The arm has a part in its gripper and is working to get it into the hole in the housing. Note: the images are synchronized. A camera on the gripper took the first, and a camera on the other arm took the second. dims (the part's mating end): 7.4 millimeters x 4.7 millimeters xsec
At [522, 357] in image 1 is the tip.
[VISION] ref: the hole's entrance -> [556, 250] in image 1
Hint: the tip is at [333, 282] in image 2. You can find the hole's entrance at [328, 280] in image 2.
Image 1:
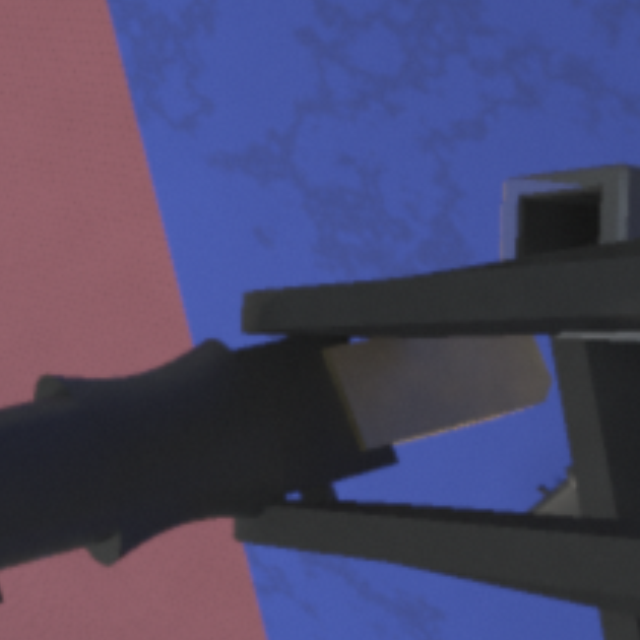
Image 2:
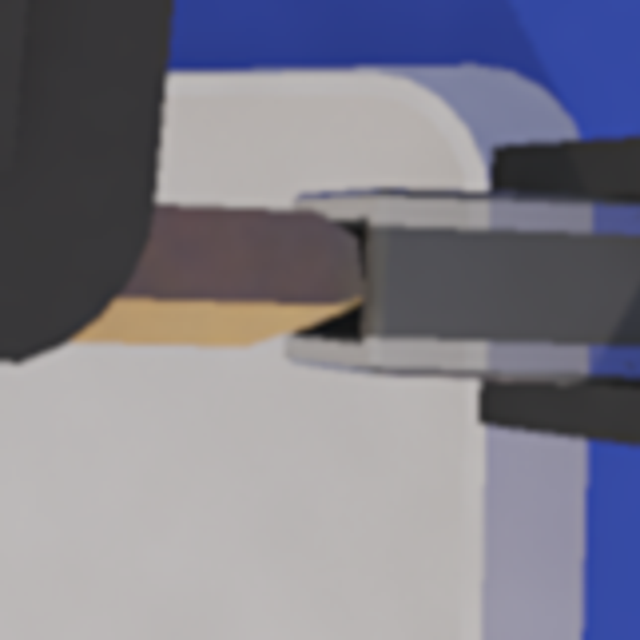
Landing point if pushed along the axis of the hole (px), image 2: [395, 285]

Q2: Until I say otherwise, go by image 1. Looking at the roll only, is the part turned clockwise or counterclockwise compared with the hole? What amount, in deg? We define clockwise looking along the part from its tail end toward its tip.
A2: 17.9 deg counterclockwise

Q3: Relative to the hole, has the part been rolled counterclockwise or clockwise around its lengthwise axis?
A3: Counterclockwise
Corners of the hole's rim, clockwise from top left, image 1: [521, 198], [598, 189], [593, 305], [517, 308]
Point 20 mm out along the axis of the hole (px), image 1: [365, 234]
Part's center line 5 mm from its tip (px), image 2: [240, 279]
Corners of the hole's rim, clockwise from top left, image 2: [300, 226], [364, 224], [359, 338], [295, 331]

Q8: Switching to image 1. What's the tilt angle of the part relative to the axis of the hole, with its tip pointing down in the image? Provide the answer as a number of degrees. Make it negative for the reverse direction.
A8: -11.5

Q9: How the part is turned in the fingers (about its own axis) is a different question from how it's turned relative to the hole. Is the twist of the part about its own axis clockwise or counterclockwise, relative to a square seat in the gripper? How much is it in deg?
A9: 17.9 deg counterclockwise

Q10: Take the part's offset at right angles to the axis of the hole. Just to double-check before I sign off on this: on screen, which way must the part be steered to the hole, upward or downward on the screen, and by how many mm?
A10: Upward, 8.2 mm

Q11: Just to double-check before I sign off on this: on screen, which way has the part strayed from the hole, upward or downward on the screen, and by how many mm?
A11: Downward, 8.2 mm
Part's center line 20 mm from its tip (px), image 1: [330, 405]
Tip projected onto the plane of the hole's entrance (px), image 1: [550, 359]

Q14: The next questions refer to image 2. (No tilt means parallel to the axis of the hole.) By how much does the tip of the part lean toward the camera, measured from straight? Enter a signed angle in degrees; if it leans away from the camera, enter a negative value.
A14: -11.6°

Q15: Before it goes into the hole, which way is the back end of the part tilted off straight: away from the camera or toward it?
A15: The back end is tilted 11.6° toward the camera.
